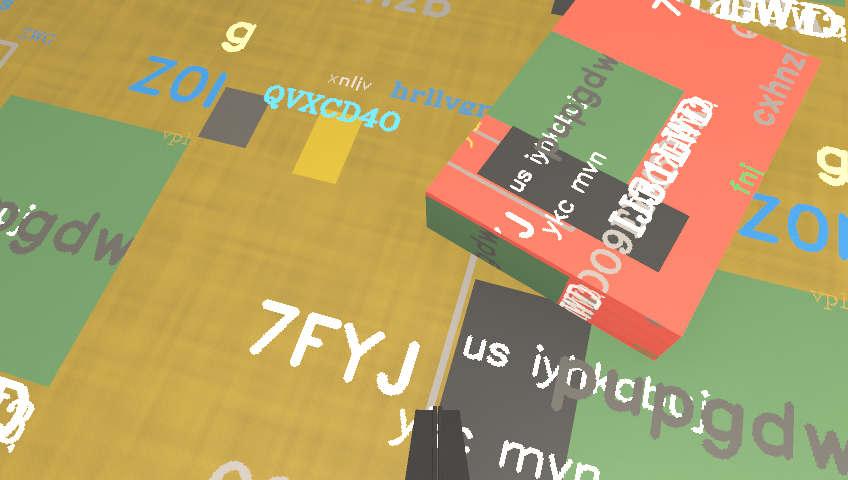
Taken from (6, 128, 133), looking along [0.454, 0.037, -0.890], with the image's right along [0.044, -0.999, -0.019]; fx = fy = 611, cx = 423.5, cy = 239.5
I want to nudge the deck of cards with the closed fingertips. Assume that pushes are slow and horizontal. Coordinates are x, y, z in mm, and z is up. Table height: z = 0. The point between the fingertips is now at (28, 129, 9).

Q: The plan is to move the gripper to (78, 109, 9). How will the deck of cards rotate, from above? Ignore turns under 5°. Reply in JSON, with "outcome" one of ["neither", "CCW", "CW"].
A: {"outcome": "CW"}

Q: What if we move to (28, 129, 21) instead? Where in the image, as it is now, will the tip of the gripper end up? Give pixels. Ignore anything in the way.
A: (437, 414)
